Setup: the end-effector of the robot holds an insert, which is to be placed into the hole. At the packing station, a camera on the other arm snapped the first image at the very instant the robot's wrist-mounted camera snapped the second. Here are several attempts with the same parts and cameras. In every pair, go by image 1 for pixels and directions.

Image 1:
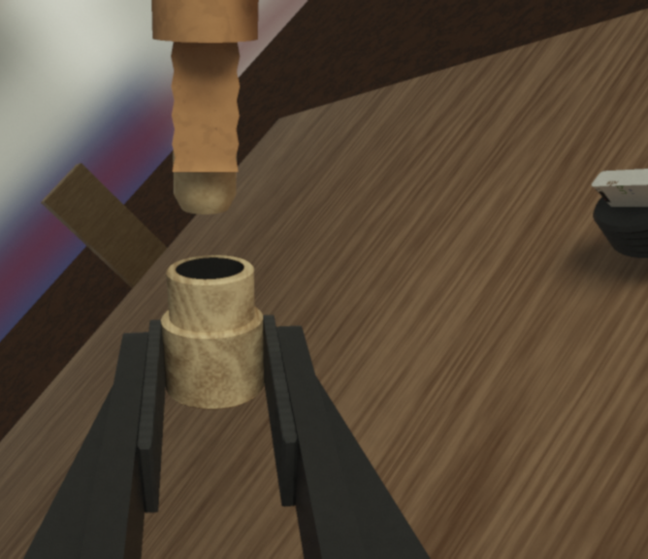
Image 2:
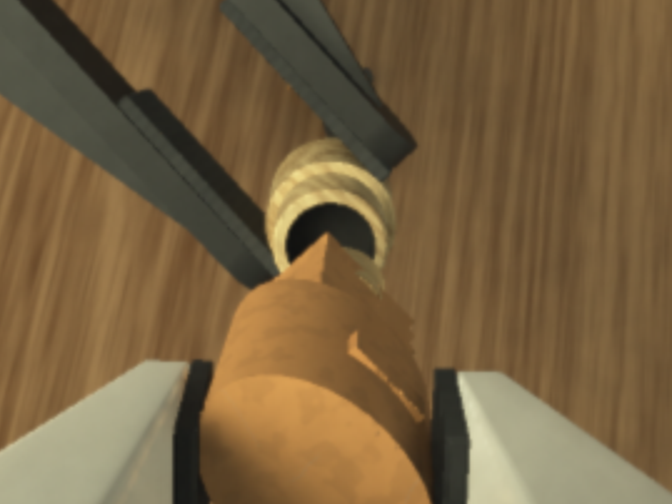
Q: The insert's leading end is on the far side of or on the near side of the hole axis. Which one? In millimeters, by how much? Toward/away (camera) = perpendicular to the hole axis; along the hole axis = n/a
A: Far side, 2 mm
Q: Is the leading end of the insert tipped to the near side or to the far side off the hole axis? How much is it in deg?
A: Far side, 2°
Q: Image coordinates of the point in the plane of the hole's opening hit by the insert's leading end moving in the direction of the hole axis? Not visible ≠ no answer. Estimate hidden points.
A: (207, 264)
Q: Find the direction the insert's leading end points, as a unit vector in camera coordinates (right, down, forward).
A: [-0.01, 0.93, 0.36]
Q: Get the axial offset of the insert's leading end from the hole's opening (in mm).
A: 11 mm

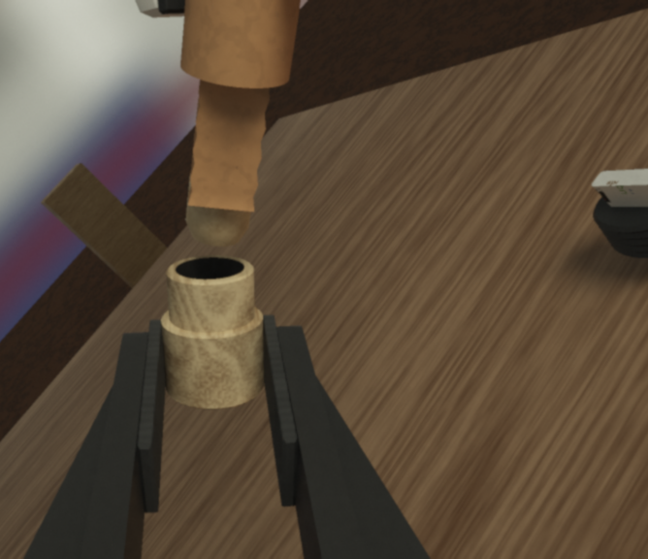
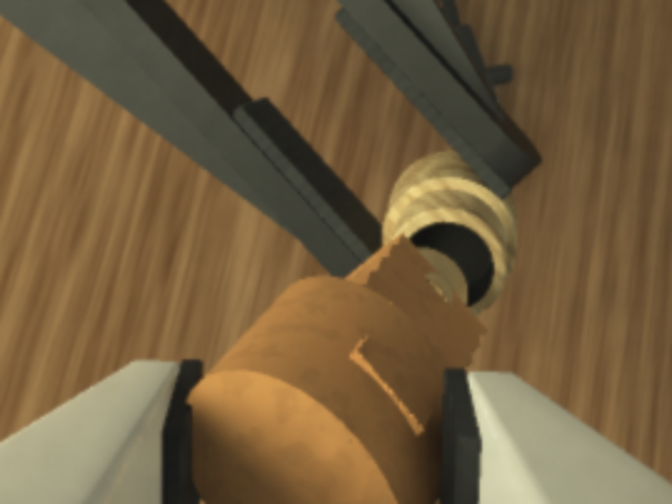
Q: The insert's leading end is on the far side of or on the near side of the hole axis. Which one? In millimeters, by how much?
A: Near side, 1 mm
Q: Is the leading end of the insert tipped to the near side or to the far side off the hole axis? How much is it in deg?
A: Far side, 7°
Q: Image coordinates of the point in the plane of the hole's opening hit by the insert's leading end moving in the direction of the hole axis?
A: (217, 270)
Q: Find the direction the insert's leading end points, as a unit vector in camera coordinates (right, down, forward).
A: [-0.11, 0.89, 0.44]
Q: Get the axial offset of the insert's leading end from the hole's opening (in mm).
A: 6 mm

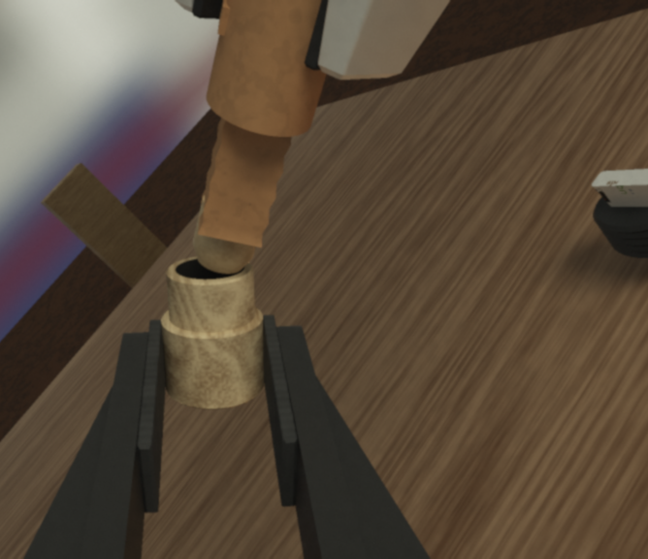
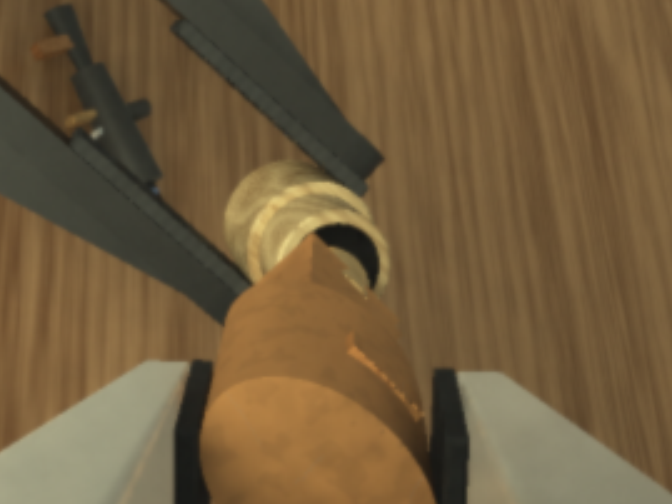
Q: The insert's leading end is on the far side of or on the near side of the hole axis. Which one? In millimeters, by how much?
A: Near side, 1 mm
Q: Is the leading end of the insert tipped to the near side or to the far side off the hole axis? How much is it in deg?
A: Far side, 11°
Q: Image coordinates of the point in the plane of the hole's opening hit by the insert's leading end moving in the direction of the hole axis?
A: (220, 268)
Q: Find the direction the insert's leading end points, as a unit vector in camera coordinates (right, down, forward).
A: [-0.22, 0.84, 0.50]
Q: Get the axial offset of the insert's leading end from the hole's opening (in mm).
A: 1 mm

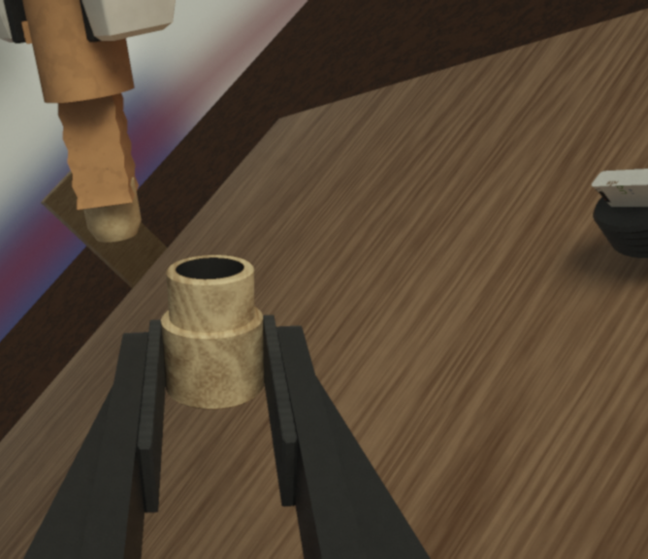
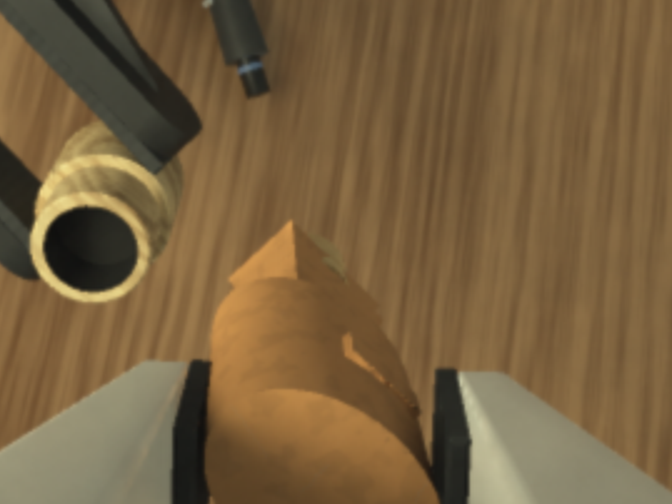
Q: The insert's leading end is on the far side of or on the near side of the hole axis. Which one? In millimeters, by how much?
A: Far side, 21 mm
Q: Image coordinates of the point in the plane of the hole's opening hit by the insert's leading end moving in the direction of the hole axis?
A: (117, 240)
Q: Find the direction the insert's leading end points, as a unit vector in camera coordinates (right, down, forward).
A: [0.13, 0.93, 0.33]
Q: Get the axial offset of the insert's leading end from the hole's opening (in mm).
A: 1 mm

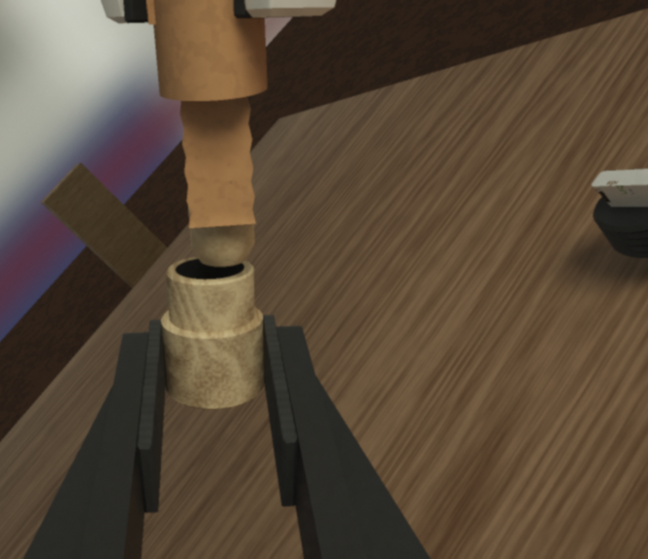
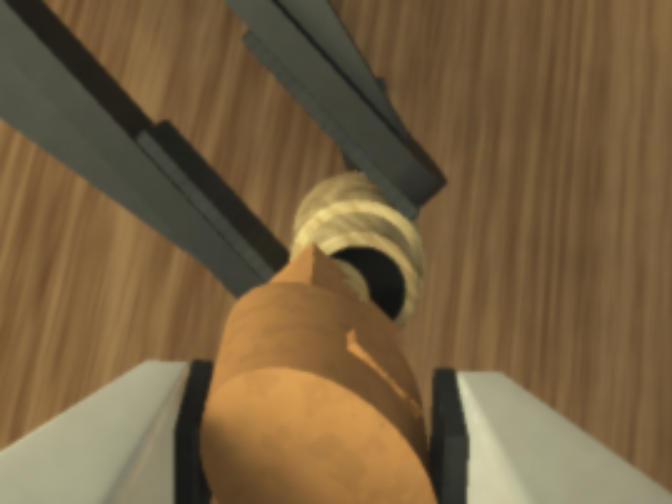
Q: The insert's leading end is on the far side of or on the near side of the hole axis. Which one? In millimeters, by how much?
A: Near side, 3 mm
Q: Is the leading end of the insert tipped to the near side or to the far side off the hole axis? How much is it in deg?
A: Far side, 2°
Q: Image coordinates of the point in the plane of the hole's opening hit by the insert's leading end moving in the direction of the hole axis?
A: (224, 273)
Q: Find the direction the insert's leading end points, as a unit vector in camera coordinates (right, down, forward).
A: [0.06, 0.93, 0.37]
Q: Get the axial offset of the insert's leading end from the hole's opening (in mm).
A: 3 mm
